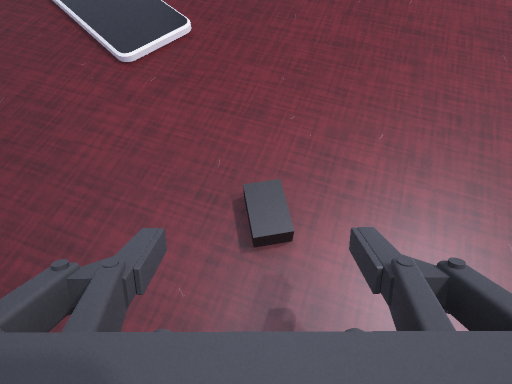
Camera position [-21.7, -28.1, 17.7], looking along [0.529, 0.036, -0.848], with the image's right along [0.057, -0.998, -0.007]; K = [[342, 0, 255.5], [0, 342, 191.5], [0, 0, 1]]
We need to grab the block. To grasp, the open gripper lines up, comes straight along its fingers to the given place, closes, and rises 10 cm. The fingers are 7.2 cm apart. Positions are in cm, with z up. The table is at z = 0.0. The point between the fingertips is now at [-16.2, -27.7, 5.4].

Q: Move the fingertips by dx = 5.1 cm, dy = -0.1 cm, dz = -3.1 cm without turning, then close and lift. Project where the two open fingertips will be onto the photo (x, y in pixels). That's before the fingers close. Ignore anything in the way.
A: [199, 177] and [330, 176]

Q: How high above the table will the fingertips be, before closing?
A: 2.2 cm

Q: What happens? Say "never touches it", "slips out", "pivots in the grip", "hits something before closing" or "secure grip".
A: never touches it

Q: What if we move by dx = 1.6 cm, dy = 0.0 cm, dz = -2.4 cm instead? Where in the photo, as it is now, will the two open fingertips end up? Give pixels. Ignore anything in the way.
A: [184, 229] and [335, 228]

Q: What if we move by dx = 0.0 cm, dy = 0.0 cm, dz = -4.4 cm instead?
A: [186, 275] and [329, 274]

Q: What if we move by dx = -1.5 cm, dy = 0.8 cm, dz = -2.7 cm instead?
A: [156, 295] and [320, 295]
